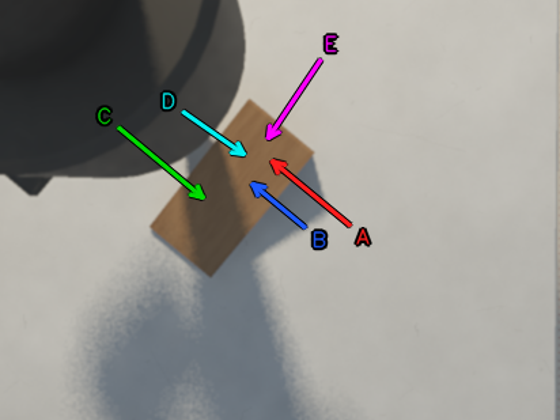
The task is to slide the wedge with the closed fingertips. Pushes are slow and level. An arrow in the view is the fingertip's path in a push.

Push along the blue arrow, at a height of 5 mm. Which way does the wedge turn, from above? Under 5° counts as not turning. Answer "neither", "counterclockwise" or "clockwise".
neither
